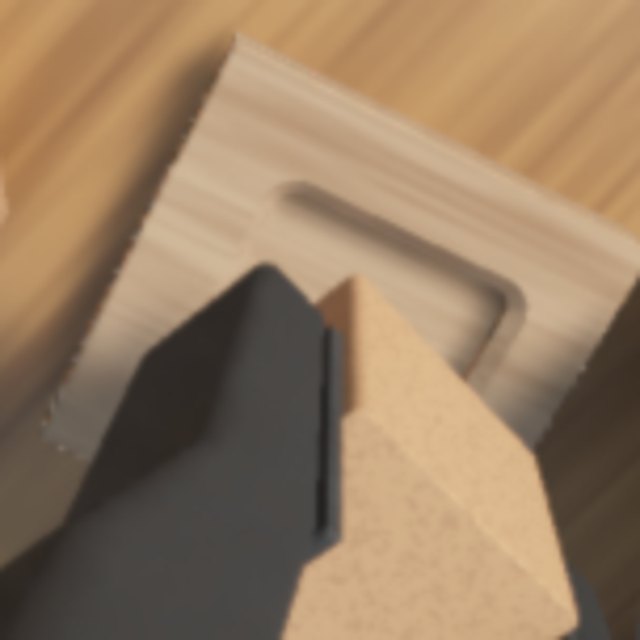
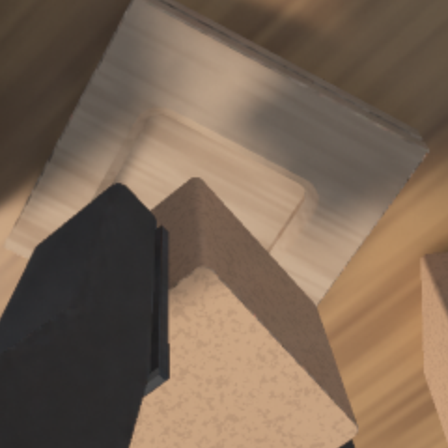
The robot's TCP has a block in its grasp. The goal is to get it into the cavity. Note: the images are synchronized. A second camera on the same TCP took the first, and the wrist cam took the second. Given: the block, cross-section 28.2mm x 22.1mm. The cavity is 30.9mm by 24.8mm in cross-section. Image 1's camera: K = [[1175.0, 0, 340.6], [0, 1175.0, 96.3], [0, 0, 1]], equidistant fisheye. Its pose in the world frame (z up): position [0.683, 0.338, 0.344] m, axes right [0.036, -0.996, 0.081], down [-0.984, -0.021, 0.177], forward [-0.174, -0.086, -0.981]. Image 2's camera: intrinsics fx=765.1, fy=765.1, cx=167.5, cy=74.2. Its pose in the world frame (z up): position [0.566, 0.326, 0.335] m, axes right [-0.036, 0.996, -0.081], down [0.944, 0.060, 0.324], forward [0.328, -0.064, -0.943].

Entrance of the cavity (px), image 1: (354, 338)
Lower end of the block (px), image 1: (364, 435)
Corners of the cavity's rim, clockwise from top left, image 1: (285, 189), (519, 301), (418, 471), (189, 372)
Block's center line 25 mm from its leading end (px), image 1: (369, 593)
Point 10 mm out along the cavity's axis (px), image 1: (363, 372)
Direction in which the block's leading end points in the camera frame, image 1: [0.00, -0.25, 0.97]
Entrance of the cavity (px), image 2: (199, 210)
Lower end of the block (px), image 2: (200, 288)
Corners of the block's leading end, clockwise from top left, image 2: (79, 266), (196, 172), (320, 309), (204, 394)
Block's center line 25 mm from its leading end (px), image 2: (210, 402)
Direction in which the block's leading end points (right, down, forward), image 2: [0.00, -0.25, 0.97]
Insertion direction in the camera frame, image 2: [0.08, -0.32, 0.94]
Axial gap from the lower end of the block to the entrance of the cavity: 24 mm
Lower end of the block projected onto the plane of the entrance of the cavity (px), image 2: (206, 207)
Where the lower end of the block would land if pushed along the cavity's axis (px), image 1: (344, 343)
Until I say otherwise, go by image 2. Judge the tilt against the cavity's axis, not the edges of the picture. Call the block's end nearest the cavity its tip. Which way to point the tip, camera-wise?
Toward the camera.
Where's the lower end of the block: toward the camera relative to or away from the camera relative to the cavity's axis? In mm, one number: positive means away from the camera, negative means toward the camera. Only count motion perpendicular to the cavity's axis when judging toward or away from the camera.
-1
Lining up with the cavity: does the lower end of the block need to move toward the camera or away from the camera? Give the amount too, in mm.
Away, 1 mm
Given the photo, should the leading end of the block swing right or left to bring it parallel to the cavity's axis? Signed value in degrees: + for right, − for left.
4
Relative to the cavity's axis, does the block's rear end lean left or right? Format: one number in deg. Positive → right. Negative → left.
4
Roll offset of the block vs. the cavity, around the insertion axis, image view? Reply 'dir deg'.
cw 22
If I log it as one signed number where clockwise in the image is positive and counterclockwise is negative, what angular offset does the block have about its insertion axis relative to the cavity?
22°
